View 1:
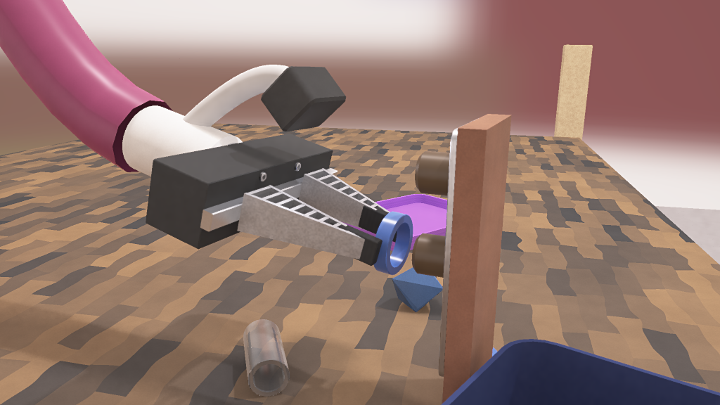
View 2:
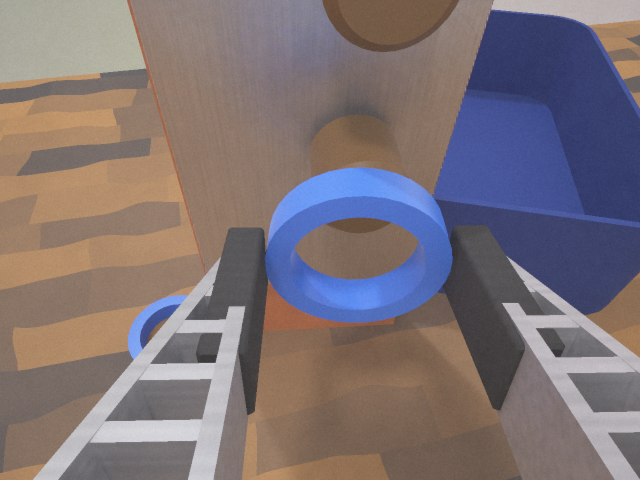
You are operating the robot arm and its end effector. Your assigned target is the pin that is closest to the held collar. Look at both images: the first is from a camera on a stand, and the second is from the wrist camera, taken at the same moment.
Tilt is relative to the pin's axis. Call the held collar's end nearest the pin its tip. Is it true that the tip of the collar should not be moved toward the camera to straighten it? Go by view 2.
No
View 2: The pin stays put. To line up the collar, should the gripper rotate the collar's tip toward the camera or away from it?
Rotate the tip 6° toward the camera.
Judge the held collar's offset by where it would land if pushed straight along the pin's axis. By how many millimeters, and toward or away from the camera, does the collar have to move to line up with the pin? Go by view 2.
2.4 mm away from the camera.
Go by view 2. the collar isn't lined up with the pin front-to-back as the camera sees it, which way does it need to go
back, away from the camera
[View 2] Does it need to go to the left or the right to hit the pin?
right
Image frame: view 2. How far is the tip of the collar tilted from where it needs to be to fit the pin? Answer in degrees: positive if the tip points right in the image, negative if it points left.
+5°
